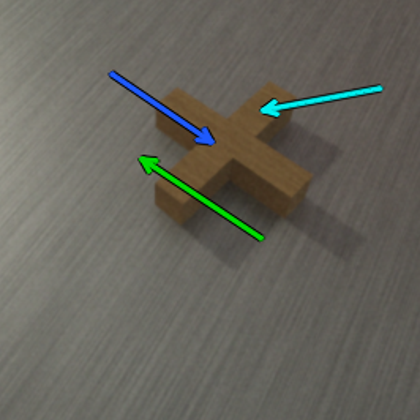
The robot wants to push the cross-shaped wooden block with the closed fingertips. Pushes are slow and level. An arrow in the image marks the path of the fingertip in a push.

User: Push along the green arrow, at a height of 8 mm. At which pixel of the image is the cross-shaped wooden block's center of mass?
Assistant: (227, 149)

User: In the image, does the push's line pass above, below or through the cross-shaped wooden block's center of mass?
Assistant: Below it

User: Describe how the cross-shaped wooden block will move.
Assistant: It slides, and turns clockwise by about 45° (seen from above).
